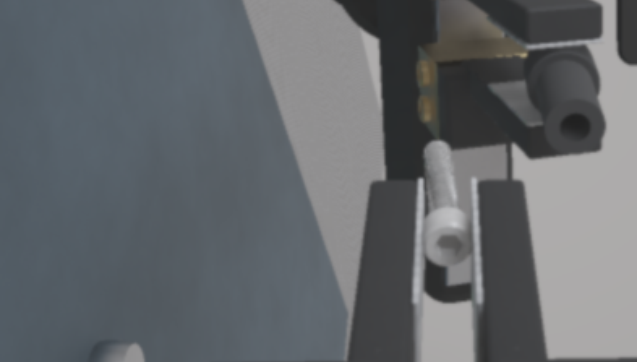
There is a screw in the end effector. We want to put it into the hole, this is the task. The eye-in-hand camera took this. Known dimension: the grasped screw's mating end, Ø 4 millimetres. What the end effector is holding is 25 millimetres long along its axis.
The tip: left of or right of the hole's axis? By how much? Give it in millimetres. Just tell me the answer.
20.6 mm left
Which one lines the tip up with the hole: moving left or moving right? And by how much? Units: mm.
20.6 mm right
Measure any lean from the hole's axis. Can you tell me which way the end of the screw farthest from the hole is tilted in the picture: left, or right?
Right
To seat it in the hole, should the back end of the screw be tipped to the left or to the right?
left
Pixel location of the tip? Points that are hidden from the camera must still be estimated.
[437, 152]
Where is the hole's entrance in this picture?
[575, 127]
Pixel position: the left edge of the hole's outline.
[559, 129]
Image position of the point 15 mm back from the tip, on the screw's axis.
[443, 205]
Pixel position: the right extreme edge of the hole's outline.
[590, 125]
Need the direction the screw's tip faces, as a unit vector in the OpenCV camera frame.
[-0.10, -0.35, 0.93]
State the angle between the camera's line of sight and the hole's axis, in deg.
26.7
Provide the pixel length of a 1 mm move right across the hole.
6.6
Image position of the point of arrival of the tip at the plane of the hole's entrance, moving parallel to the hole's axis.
[437, 130]
